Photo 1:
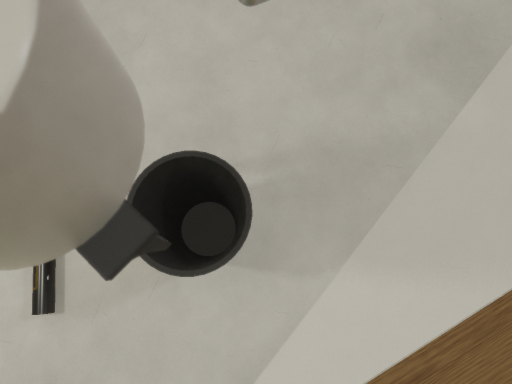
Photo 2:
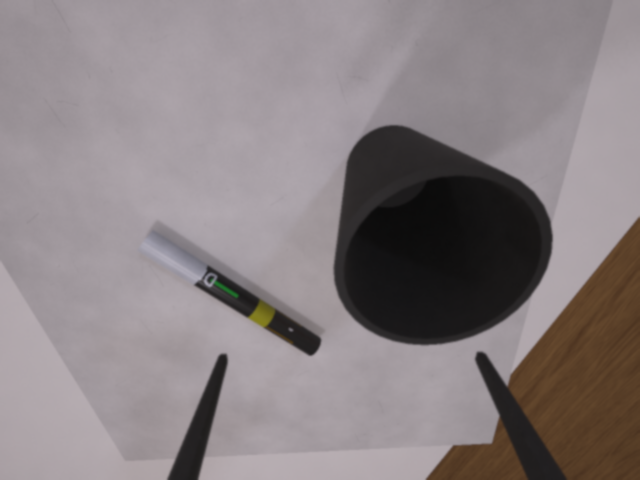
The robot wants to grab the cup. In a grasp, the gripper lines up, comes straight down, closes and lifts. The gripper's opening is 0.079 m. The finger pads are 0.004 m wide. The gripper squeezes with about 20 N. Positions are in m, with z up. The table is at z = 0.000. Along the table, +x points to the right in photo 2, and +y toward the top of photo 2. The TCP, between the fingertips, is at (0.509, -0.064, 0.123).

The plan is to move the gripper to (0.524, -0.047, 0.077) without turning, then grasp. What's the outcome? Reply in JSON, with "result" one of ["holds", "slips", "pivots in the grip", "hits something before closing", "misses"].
{"result": "holds"}

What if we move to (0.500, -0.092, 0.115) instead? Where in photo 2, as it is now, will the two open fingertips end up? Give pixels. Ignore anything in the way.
(217, 393) and (427, 392)

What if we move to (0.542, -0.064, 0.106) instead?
(331, 321) and (551, 319)

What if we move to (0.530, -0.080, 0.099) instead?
(299, 341) and (498, 339)

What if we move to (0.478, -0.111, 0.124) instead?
(162, 447) and (369, 445)

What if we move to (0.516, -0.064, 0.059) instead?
(272, 251) and (439, 250)

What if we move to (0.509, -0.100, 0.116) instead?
(243, 411) and (448, 410)

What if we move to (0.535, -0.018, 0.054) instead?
(311, 152) and (498, 151)

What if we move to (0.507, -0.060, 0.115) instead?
(225, 332) and (464, 330)
